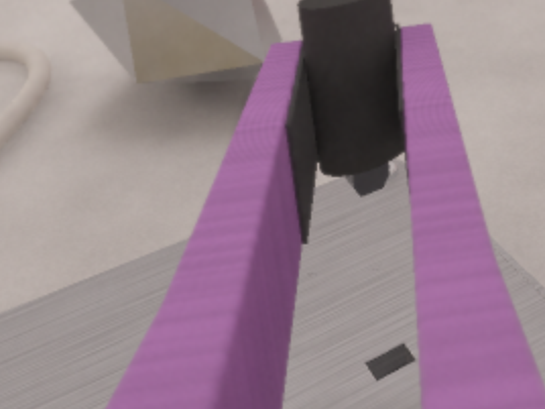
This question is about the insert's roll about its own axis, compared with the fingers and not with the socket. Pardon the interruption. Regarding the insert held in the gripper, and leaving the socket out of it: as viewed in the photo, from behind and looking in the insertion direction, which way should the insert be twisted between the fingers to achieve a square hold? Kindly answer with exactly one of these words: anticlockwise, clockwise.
clockwise
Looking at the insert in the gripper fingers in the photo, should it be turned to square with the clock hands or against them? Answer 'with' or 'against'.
with
